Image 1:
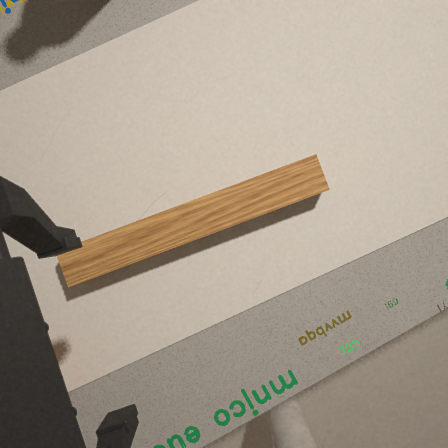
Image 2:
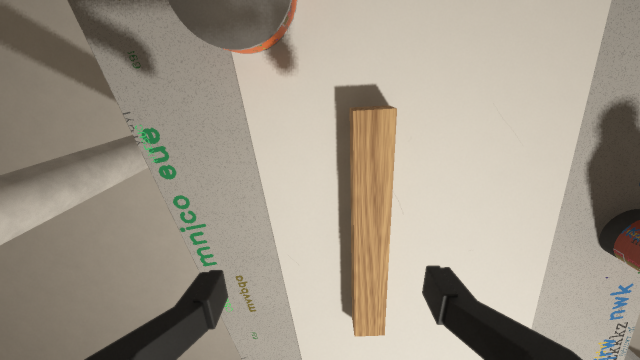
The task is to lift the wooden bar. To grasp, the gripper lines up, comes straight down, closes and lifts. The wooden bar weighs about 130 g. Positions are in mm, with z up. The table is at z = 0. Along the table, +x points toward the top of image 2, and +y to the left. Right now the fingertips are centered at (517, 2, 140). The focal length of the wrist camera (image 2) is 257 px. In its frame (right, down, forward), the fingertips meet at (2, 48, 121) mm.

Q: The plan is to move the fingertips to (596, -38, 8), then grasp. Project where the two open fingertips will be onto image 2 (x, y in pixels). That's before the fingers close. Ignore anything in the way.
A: (315, 93) and (426, 90)

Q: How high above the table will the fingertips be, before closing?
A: 8 mm

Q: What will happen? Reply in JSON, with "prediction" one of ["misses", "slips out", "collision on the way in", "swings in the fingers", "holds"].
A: {"prediction": "misses"}

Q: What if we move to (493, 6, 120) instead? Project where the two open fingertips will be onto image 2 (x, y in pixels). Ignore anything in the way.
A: (236, 289) and (396, 286)

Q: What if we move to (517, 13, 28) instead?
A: (256, 188) and (362, 185)

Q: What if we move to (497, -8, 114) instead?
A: (263, 276) and (418, 273)

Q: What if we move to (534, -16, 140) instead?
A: (262, 254) and (470, 250)

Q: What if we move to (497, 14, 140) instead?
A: (208, 315) and (394, 311)

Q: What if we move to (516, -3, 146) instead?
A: (234, 295) and (439, 291)

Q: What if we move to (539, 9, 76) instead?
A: (243, 187) and (381, 184)
